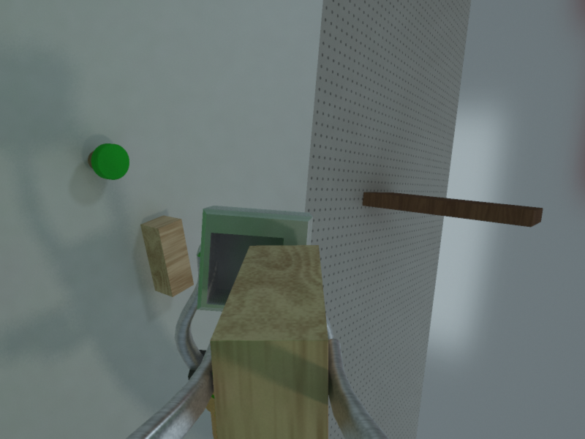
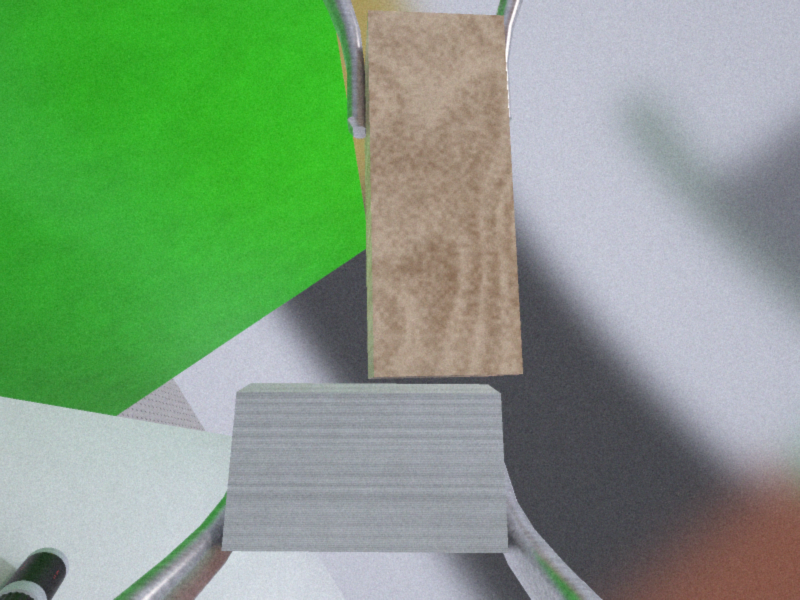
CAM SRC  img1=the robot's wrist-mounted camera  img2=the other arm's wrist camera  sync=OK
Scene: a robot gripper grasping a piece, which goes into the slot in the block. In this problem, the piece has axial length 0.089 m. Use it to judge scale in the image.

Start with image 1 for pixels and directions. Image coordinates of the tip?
(284, 277)
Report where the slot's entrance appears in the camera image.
(244, 271)
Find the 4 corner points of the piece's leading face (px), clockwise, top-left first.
(249, 245), (318, 245), (318, 308), (252, 308)
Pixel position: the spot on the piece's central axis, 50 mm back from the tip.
(278, 327)
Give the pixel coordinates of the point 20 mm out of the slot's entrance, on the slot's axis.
(240, 280)
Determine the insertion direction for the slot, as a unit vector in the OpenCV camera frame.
[-0.01, -0.08, 1.00]
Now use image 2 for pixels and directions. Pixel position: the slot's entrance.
(355, 397)
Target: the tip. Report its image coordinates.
(437, 376)
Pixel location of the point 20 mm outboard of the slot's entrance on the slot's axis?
(358, 320)
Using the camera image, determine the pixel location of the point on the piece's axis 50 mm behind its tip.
(431, 187)
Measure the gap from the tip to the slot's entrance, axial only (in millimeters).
5.2 mm
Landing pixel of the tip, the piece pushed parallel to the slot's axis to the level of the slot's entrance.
(437, 397)
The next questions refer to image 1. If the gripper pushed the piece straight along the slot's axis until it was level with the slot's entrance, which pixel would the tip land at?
(285, 275)
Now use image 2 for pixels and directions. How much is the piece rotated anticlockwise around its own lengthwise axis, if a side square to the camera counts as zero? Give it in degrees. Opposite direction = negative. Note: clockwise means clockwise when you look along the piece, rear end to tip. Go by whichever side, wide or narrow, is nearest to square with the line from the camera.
+9.1
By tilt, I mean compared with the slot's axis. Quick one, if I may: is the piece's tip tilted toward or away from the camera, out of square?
Away
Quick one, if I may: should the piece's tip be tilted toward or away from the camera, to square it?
Toward
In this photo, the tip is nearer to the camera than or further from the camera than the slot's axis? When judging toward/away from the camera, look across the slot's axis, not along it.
Nearer
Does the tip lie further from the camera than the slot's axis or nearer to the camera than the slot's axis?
Nearer
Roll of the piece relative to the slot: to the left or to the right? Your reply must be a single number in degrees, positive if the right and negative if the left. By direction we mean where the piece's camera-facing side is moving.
+5.4
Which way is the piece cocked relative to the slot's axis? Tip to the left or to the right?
Right
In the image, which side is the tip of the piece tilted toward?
Right
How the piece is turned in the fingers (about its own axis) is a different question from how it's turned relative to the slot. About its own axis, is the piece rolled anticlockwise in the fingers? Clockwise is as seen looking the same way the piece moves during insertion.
Yes
